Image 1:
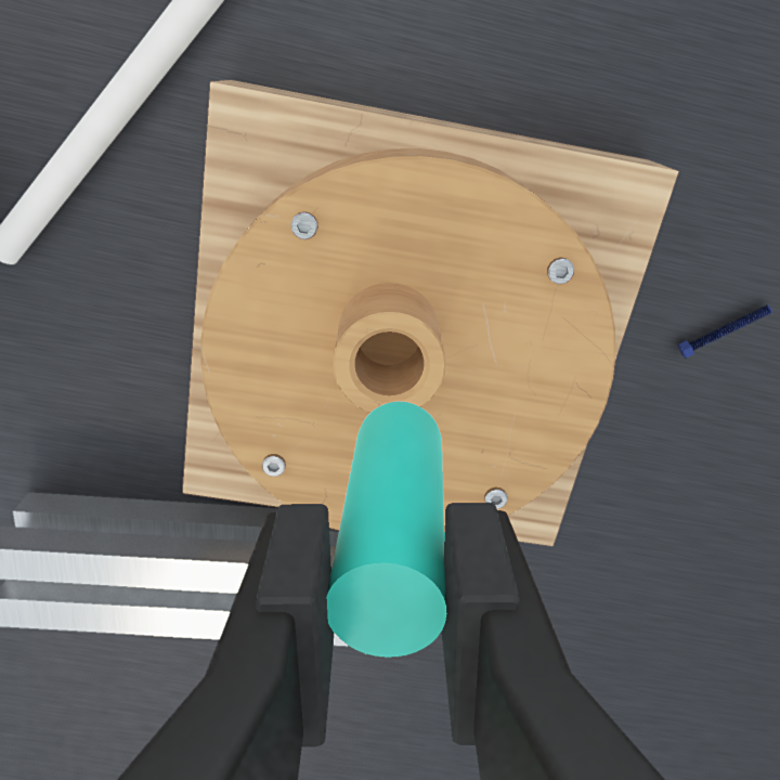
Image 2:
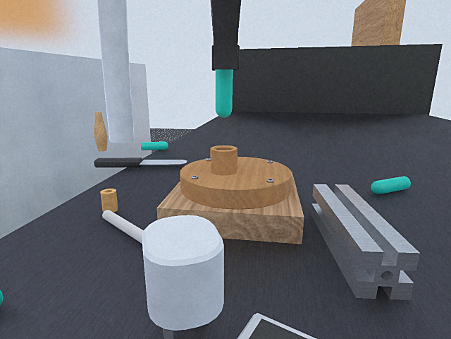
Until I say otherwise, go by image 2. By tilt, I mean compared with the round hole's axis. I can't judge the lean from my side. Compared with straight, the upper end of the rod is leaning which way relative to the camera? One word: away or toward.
toward
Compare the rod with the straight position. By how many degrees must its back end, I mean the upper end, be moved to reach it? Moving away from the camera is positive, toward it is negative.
+3.5°
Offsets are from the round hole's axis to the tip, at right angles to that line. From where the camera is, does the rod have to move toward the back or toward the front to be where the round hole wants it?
front
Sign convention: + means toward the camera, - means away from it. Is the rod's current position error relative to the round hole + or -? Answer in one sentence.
The error is -.
